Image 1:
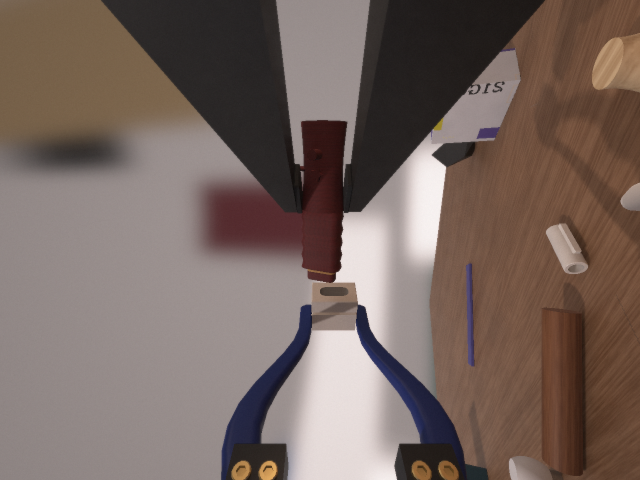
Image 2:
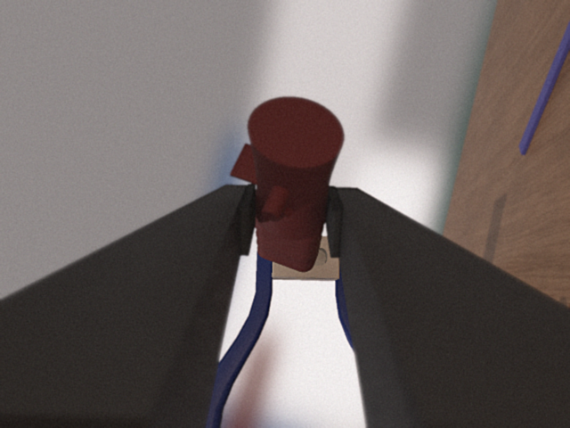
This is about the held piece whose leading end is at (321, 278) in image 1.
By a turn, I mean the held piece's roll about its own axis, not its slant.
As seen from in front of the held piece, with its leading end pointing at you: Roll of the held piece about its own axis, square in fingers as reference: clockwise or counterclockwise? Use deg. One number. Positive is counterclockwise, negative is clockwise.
19.5
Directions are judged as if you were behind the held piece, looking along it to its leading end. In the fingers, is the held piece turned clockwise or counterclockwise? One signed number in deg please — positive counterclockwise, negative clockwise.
-19.5
